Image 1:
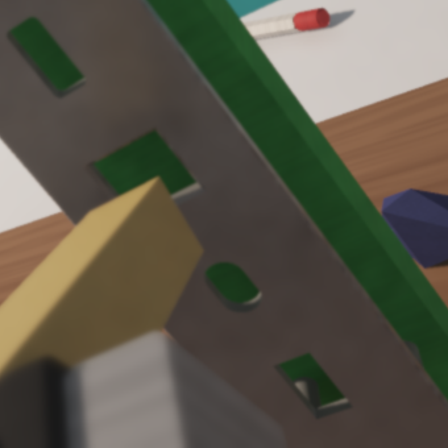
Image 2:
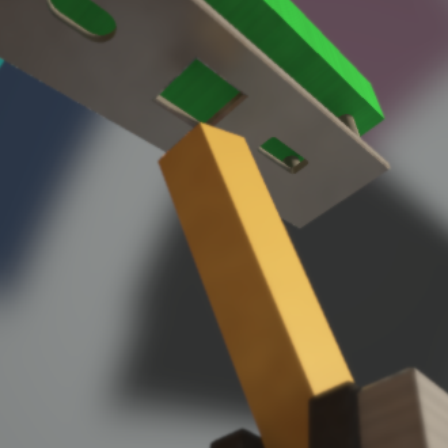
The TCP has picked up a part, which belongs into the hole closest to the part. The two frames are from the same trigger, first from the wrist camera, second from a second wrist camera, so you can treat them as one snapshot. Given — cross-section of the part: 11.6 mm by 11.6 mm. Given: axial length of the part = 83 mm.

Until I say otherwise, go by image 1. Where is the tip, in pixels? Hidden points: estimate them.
(146, 229)
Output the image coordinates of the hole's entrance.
(144, 178)
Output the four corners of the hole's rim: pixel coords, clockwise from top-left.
(88, 168), (155, 131), (200, 189), (134, 222)
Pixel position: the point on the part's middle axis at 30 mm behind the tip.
(78, 322)
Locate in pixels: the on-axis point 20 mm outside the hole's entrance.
(138, 263)
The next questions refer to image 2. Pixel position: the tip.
(200, 146)
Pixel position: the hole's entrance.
(200, 98)
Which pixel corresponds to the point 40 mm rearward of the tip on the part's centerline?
(284, 350)
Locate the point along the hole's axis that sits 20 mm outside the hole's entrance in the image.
(206, 170)
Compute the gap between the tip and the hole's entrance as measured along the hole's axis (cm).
1.31 cm
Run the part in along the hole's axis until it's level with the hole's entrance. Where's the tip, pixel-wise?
(197, 101)
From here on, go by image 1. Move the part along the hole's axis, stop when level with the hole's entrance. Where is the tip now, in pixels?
(149, 176)
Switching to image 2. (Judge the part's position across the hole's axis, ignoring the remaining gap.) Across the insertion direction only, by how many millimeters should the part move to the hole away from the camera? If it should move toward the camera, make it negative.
-0.6 mm
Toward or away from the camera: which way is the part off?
Away from the camera
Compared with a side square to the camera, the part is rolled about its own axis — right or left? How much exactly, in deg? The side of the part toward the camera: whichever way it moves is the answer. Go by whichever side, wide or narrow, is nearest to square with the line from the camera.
left, 34.9 degrees
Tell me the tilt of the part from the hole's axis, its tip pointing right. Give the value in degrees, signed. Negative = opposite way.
-15.3
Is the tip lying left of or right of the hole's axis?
left
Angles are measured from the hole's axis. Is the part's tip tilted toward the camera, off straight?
Yes.
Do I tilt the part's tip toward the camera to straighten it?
No.
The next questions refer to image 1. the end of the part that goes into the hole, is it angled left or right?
right
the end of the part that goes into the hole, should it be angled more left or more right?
left
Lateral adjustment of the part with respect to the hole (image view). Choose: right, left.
Left
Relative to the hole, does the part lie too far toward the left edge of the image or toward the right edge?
It lies too far toward the right edge.
